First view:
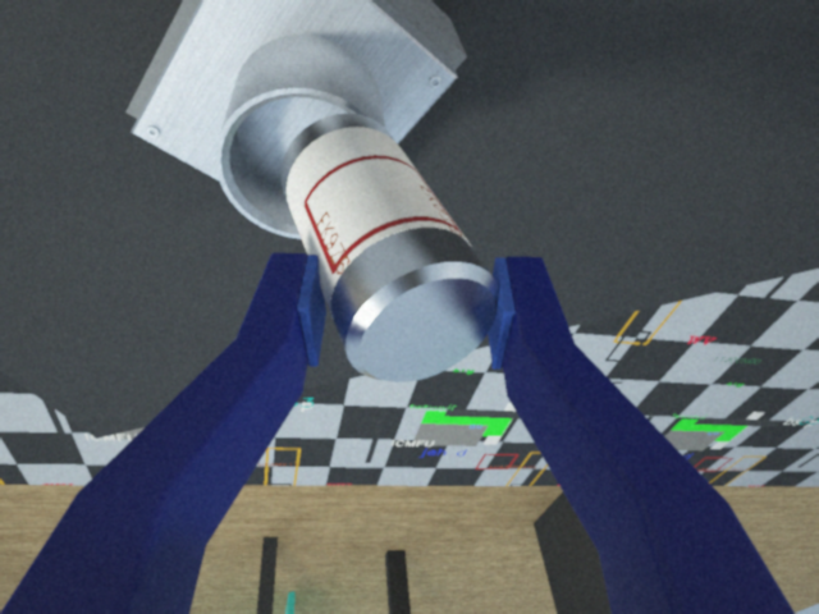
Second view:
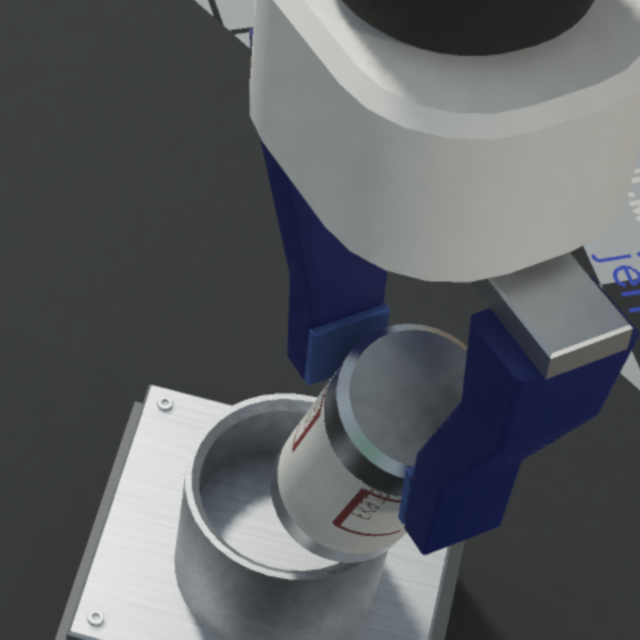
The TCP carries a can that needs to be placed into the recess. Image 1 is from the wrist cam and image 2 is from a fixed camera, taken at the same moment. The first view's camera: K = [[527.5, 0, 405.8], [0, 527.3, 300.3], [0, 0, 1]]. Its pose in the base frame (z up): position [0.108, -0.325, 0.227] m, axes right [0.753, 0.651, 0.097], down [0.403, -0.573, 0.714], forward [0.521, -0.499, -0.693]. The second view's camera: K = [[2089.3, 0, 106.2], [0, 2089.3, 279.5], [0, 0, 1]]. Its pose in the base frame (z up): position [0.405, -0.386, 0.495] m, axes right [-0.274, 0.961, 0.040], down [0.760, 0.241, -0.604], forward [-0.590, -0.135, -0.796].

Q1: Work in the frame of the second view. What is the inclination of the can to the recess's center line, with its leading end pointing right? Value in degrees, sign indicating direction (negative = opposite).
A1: -9
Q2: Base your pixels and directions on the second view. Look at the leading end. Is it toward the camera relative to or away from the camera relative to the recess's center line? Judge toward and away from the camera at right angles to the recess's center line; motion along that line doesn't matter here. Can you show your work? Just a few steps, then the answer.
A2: The second view: leading end at [340, 493], recess at [293, 483]
The first view: leading end at [339, 167], recess at [305, 172]
Let g be the gap along the axis, d the offset away from the second view's camera, and s the offset to the right in the second view
s ≈ 10.7 mm
In the second view it looks 0.1 mm out along the axis: 0.54 g + 0.84 d - 0.02 s = 0.1
In the first view it looks -2.2 mm out along the axis: 0.53 g - 0.4 d - 0.74 s = -2.2
Solving: g = 7.5 mm, d = -4.4 mm
Final answer: toward
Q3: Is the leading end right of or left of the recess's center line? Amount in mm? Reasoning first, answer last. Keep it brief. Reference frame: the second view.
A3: Leading end at [340, 493], recess at [293, 483]
Gap along the axis ≈ 7.5 mm
Pushed straight in, it lands at [335, 511]
Its miss has a component of 47.7 px right
Scale that way ≈ 4.48 px/mm
Offset = 47.7 / 4.48 = 10.6 mm
Final answer: right, 10.6 mm
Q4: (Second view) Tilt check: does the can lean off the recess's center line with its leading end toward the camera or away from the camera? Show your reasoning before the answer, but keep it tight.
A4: Leading end at [340, 493]
50 mm back along its center line: [402, 420]
If it were straight, that would be at [372, 364]
The difference has a component of 42.3 px toward the camera
At about 4.06 px/mm, that's 42.3 / 4.06 = 10.4 mm
Its tail end leans asin(10.4 / 50) = 12° that way, so its leading end points away from the camera
Final answer: away
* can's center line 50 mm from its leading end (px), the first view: [405, 289]
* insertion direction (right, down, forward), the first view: [-0.10, -0.71, 0.69]
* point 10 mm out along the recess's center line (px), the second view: [298, 460]
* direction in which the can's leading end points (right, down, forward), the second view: [-0.15, 0.39, 0.91]
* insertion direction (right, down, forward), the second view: [-0.04, 0.60, 0.80]
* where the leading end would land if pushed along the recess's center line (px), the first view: [339, 153]
